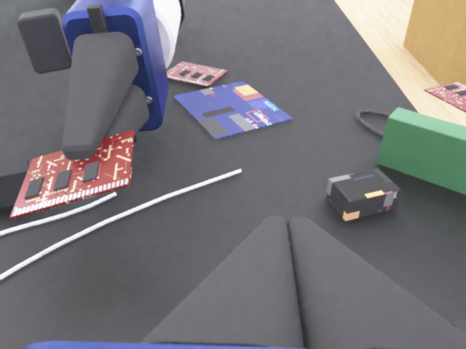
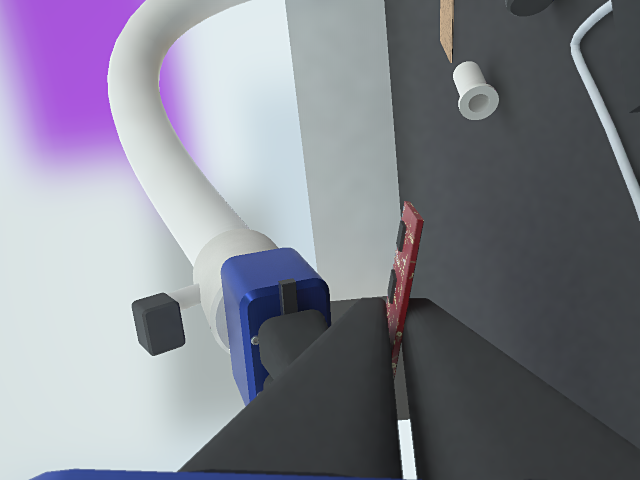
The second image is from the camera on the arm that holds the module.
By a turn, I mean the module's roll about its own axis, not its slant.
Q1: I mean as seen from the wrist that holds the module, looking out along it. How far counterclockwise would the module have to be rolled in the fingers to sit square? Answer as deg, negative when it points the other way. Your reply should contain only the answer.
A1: 10
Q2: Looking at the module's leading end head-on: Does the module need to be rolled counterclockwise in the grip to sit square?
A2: No
